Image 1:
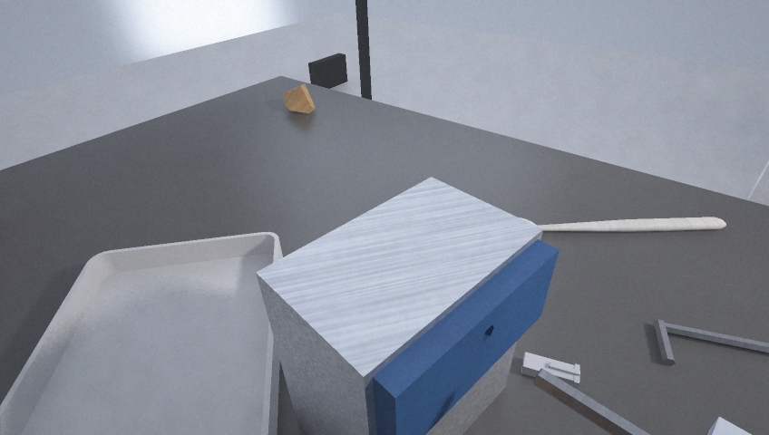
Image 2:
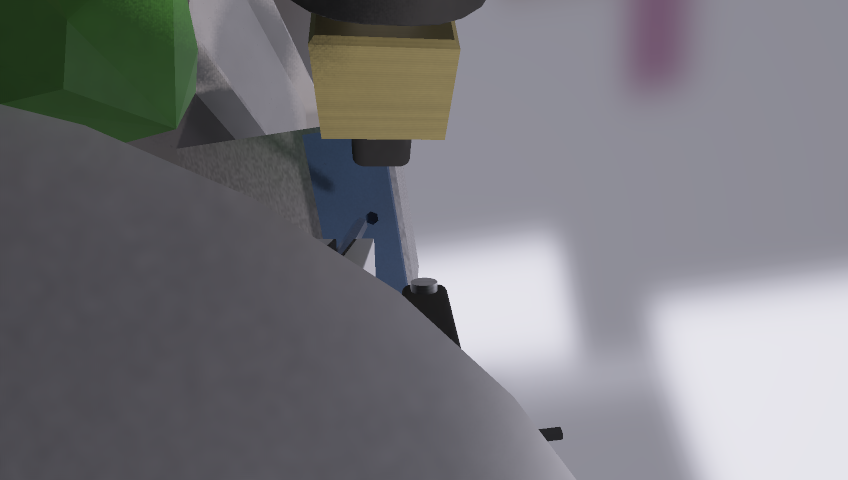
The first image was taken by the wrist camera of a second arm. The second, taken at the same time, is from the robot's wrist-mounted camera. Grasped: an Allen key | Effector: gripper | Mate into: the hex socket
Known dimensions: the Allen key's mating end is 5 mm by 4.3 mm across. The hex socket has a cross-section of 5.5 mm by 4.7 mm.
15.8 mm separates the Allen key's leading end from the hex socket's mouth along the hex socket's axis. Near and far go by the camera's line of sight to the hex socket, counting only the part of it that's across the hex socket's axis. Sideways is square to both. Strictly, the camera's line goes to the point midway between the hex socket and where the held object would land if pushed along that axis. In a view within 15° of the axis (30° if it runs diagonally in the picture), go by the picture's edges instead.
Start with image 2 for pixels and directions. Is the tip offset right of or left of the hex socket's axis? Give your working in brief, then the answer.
Tip at (360, 223), hex socket at (371, 218)
Gap along the axis ≈ 15.8 mm
Pushed straight in, it lands at (367, 216)
Its miss has a component of 4.7 px left
Scale that way ≈ 2.54 px/mm
Offset = 4.7 / 2.54 = 1.9 mm
Answer: Left
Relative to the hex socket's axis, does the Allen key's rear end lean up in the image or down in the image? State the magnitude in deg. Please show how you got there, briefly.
Tip at (360, 223)
20 mm back along its center line: (351, 239)
If it were straight, that would be at (350, 235)
The difference has a component of 3.9 px down in the image
At about 3.12 px/mm, that's 3.9 / 3.12 = 1.2 mm
Its rear end leans asin(1.2 / 20) = 3° that way, so its tip points up in the image
Answer: Down, 3°
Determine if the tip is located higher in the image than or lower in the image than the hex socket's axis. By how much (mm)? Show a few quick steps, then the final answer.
Tip at (360, 223), hex socket at (371, 218)
Gap along the axis ≈ 15.8 mm
Pushed straight in, it lands at (367, 216)
Its miss has a component of 1.7 px up in the image
Scale that way ≈ 2.52 px/mm
Offset = 1.7 / 2.52 = 0.7 mm
Answer: Higher, 0.7 mm
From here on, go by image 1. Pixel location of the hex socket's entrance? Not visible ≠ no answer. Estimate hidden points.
(488, 333)
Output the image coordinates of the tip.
(537, 376)
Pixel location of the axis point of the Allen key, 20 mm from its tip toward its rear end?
(620, 428)
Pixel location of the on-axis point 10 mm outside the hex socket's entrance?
(520, 355)
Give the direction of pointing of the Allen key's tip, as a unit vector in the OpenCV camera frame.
[-0.73, -0.38, 0.57]
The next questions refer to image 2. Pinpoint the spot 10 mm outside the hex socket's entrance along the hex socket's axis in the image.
(368, 222)
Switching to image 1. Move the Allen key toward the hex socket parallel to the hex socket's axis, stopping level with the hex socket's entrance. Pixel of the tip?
(485, 339)
